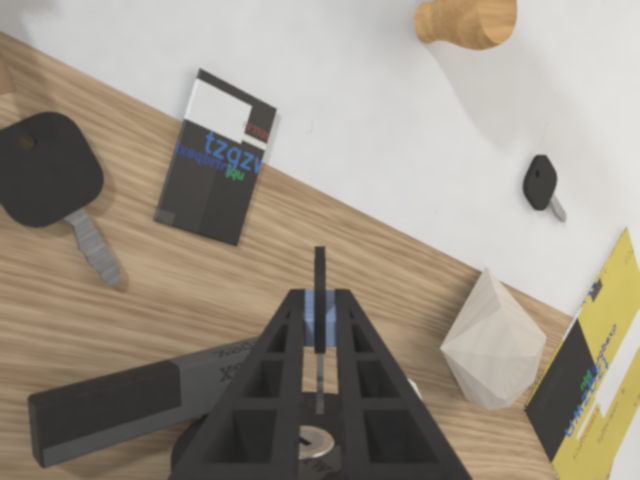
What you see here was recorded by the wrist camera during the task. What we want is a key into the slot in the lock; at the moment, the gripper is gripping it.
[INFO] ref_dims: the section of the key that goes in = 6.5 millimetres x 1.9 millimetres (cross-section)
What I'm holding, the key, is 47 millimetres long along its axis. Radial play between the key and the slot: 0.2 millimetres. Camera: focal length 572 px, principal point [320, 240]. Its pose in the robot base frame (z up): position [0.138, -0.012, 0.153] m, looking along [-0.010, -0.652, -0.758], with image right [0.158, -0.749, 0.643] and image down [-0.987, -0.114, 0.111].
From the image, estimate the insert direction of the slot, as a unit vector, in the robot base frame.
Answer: [-0.98, -0.21, 0.00]
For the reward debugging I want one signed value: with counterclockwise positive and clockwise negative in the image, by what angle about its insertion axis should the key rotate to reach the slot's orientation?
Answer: 40°
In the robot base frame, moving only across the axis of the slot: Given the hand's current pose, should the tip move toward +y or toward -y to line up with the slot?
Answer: +y
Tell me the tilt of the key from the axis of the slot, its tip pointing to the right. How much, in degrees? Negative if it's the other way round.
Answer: 0
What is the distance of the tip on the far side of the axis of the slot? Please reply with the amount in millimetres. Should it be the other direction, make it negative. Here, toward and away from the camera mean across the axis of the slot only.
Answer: 3.3
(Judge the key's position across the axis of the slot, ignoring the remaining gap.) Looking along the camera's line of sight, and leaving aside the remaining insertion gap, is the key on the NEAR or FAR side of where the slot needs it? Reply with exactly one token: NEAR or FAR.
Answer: FAR
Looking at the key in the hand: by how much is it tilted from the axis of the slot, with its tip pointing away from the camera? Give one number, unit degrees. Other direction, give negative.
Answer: 10
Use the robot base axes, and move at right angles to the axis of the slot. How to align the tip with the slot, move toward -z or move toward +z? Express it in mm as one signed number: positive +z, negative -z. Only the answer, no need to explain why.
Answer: -0.7
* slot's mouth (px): [301, 440]
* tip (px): [320, 412]
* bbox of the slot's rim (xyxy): [290, 434, 312, 446]
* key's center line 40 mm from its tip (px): [320, 280]
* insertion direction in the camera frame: [0.00, 0.99, 0.15]
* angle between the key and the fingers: 90 deg
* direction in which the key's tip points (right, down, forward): [0.00, 0.95, 0.32]
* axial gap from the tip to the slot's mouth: 6.7 mm
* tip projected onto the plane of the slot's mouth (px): [320, 434]
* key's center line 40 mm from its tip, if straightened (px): [319, 272]
